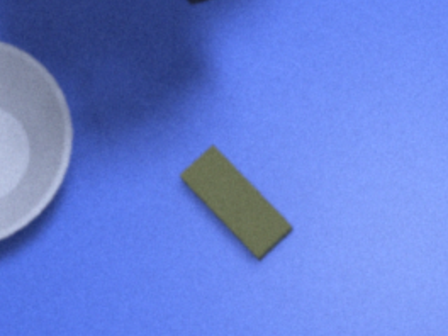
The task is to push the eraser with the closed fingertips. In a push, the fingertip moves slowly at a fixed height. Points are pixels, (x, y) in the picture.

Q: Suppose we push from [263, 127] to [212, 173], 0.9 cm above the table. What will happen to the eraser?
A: It slides, and turns counterclockwise by about 25° (seen from above).
